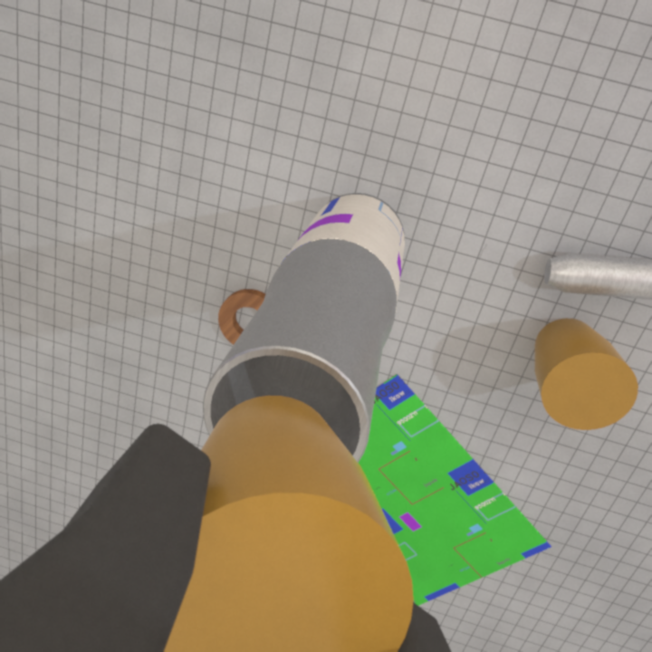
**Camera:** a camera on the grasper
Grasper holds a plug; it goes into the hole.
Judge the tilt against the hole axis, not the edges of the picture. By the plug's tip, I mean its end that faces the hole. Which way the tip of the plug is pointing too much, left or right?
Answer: It points too much to the left.
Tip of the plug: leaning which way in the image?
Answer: Left
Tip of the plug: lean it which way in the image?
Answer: Right
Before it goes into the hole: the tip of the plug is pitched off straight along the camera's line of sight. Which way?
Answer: Away from the lens
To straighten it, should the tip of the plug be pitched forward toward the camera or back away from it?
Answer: The tip should be pitched forward toward the camera.
